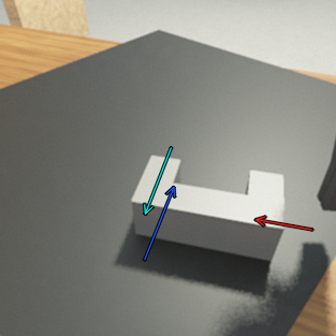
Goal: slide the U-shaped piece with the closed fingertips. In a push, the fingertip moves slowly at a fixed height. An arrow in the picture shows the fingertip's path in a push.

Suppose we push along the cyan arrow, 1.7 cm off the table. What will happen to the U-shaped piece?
It slides, and turns counterclockwise by about 40° (seen from above).
